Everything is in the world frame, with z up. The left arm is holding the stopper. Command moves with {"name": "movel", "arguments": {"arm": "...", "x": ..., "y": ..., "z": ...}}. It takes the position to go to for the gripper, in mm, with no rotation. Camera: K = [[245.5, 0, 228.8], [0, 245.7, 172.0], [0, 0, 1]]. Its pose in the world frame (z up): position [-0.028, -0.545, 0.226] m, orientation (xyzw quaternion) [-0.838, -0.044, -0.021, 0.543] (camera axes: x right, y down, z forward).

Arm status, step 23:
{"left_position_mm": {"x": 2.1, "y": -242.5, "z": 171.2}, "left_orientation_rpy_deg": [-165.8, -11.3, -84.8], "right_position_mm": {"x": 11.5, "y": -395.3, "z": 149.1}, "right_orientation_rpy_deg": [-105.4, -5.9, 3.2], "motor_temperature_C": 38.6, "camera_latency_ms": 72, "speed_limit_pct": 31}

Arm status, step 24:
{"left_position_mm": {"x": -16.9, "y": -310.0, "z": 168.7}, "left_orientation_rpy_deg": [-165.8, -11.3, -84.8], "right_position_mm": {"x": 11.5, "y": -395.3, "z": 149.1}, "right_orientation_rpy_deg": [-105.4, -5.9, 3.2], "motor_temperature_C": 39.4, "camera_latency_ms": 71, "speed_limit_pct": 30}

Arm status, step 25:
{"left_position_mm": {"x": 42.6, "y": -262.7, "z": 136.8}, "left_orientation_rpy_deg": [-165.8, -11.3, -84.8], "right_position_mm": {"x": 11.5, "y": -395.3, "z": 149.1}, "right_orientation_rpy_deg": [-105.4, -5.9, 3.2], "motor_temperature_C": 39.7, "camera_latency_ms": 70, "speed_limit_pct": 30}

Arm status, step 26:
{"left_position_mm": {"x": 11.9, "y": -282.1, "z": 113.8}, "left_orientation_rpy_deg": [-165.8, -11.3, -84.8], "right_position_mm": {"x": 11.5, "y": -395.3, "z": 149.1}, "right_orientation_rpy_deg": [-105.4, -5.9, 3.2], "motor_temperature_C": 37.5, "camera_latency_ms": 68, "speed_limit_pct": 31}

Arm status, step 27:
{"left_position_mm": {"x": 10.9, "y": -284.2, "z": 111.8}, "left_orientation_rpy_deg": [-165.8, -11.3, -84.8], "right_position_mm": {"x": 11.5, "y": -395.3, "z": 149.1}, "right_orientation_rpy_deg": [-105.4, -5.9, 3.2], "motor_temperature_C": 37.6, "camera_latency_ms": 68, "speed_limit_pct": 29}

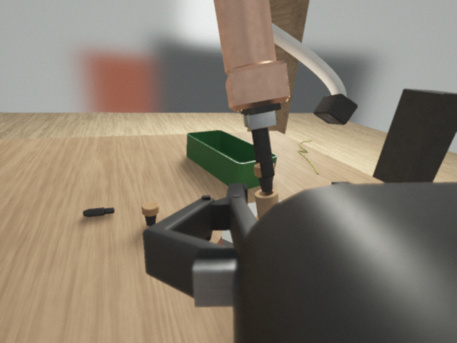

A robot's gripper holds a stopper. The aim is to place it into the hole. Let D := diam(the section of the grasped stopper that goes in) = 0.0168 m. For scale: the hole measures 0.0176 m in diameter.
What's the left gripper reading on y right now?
-284.2 mm
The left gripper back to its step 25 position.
{"name": "movel", "arguments": {"arm": "left", "x": 42.6, "y": -262.7, "z": 136.8}}
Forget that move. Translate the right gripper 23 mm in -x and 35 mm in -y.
{"name": "movel", "arguments": {"arm": "right", "x": -11.5, "y": -430.3, "z": 149.1}}
